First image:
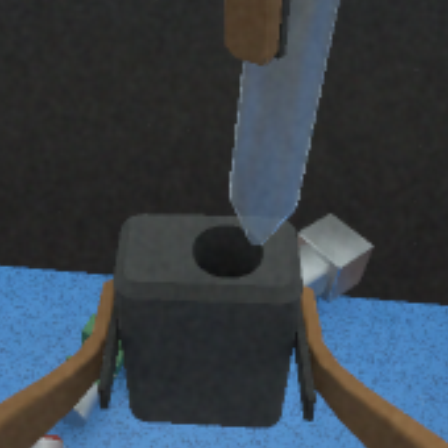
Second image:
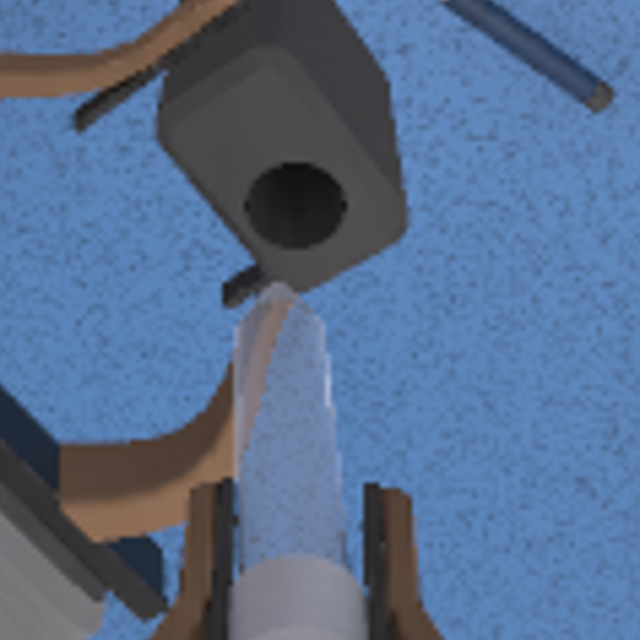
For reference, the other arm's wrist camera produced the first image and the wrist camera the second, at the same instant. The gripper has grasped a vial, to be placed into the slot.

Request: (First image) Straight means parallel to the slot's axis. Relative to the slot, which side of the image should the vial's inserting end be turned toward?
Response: Right
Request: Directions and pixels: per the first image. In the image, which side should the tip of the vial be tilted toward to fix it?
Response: Right
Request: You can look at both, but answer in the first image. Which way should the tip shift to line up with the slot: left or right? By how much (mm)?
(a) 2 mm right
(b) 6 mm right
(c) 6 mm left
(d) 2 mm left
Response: c
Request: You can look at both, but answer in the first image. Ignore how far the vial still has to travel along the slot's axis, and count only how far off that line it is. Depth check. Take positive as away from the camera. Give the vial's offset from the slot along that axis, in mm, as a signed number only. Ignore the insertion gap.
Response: -6
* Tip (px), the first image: [256, 239]
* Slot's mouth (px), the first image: [227, 250]
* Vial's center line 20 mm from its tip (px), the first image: [269, 156]
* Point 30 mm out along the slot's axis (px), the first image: [232, 135]
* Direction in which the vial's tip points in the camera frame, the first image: [0.00, 0.77, 0.64]
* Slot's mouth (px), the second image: [295, 206]
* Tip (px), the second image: [277, 290]
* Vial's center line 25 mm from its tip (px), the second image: [283, 402]
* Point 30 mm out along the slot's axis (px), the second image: [296, 322]
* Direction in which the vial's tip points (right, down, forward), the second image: [0.03, -0.55, 0.84]
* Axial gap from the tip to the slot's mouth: 11 mm
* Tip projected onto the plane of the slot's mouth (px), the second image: [277, 252]
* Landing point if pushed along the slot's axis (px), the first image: [253, 276]
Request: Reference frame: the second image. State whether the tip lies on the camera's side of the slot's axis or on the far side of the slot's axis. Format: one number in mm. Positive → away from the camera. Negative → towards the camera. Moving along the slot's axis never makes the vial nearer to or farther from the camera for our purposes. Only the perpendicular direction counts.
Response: 8
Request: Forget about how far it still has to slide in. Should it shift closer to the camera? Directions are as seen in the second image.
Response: Yes
